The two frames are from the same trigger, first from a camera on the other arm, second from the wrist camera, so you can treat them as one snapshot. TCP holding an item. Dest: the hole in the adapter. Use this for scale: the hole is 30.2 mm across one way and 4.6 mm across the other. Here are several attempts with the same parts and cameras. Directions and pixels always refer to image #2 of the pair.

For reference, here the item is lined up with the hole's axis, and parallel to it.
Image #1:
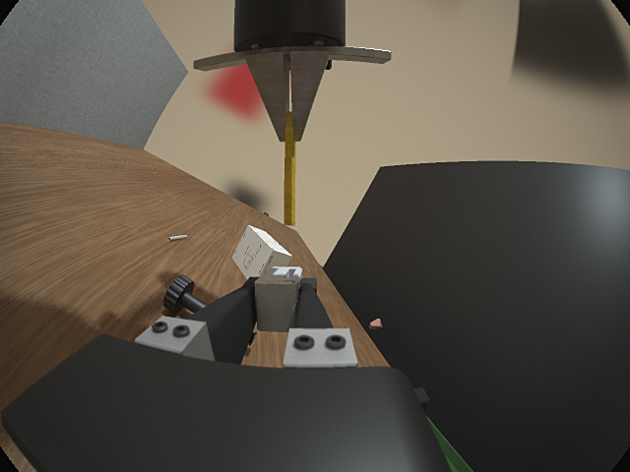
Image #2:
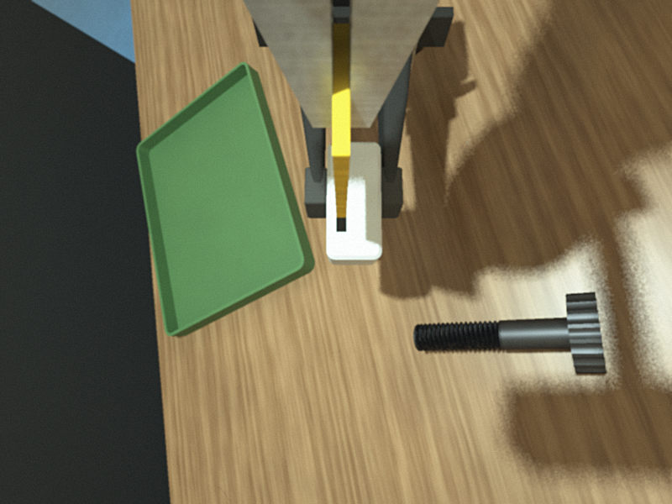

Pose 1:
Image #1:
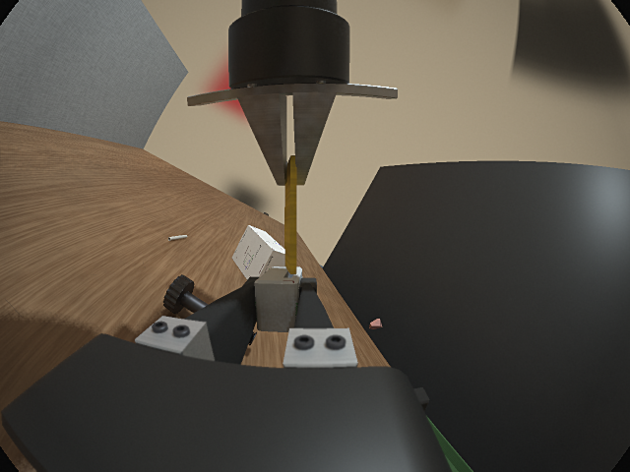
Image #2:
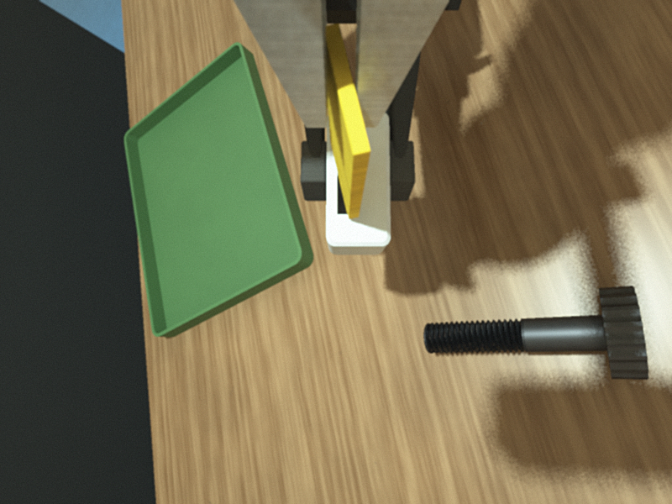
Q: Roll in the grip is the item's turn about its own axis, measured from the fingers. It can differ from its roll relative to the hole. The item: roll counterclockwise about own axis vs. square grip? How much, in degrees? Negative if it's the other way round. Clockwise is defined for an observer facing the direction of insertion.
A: 13
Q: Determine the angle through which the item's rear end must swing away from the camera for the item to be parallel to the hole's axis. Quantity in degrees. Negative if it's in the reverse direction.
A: -1
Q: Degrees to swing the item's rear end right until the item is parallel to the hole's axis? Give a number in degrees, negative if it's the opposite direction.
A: 0
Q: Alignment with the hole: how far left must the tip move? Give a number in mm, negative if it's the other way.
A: 0
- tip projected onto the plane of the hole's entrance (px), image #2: (344, 180)
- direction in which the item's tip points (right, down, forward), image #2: [0.00, 0.14, 0.99]
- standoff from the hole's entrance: 2 mm

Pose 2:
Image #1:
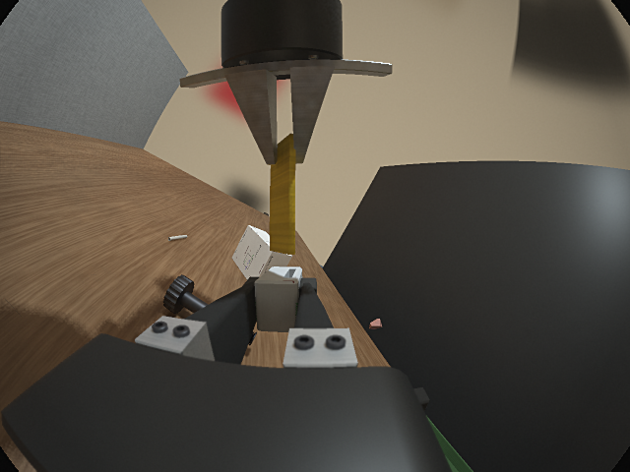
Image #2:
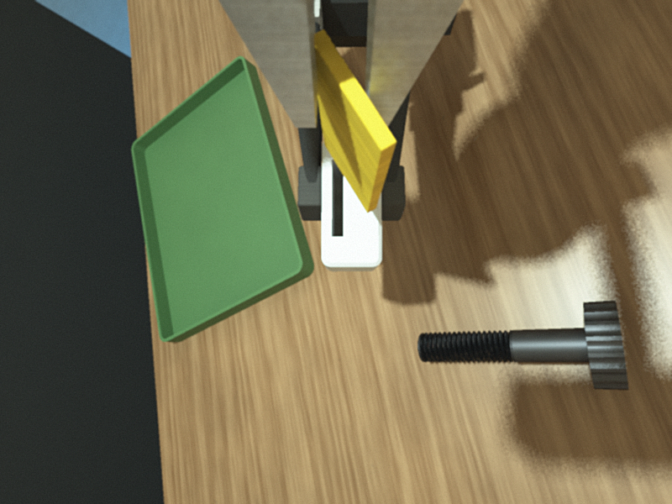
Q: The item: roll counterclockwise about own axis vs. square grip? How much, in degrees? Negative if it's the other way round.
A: 31
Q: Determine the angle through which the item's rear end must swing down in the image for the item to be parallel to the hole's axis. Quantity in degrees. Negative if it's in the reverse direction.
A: 0
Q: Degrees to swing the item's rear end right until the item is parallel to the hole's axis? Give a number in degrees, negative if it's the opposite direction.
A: 0
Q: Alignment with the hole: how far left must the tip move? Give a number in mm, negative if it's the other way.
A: 5
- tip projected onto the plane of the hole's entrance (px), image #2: (349, 185)
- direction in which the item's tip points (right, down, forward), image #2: [0.01, 0.12, 0.99]
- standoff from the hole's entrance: 13 mm

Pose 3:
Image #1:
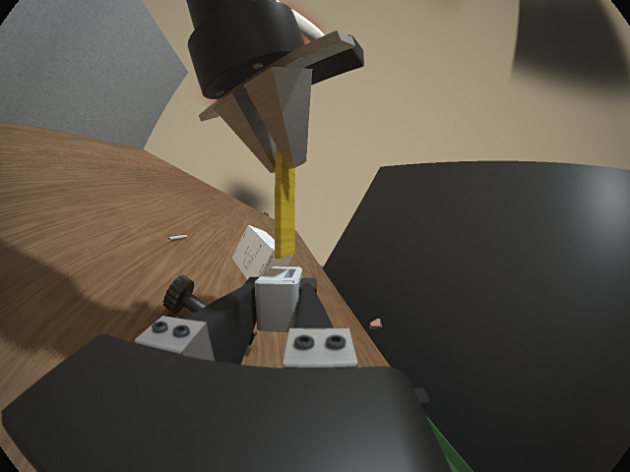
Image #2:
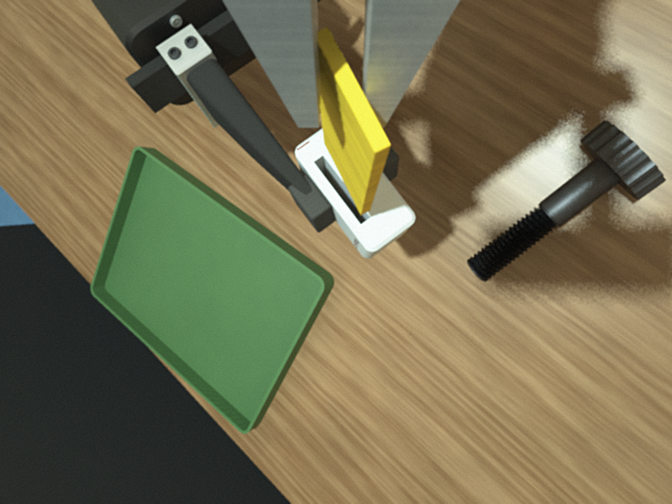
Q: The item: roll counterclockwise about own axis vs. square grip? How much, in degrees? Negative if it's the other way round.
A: 27
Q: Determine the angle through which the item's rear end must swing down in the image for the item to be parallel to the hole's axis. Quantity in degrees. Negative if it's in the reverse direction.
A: 0
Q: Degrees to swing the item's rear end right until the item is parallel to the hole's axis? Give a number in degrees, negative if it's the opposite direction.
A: 0
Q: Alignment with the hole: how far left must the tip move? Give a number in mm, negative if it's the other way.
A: 2
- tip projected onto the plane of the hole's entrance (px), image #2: (346, 184)
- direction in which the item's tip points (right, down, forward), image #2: [0.00, 0.12, 0.99]
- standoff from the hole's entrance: 10 mm

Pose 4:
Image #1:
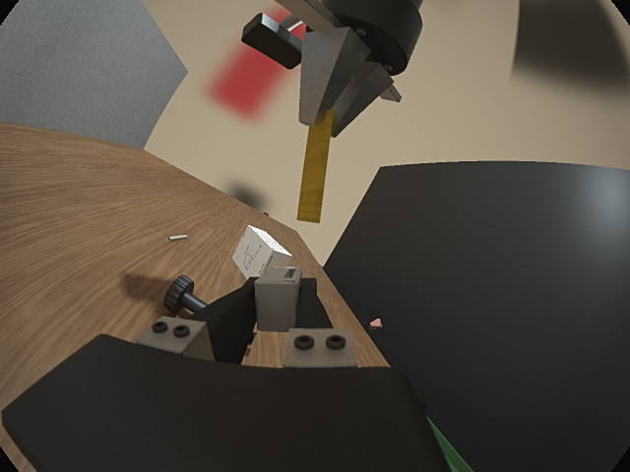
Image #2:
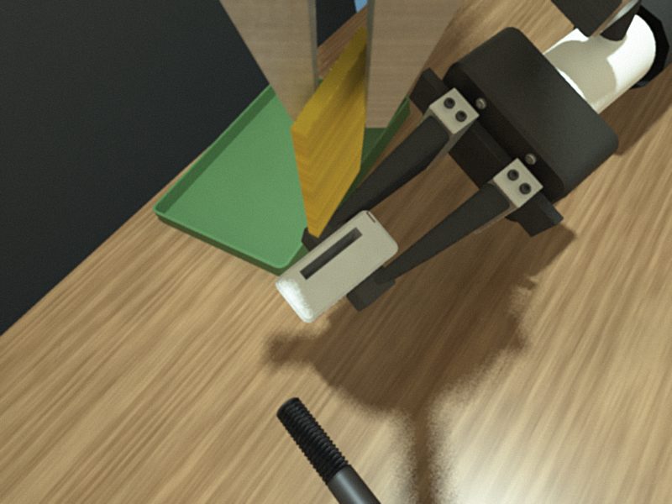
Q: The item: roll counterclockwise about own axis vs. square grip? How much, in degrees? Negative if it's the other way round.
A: -30
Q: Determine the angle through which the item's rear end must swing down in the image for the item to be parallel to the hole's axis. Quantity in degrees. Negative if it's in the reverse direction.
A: 7
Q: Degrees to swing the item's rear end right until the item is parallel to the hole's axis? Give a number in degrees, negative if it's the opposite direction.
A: 2
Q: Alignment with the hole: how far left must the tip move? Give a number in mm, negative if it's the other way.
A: 0
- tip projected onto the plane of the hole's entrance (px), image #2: (332, 220)
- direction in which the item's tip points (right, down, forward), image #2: [-0.01, 0.29, 0.96]
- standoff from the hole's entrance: 31 mm
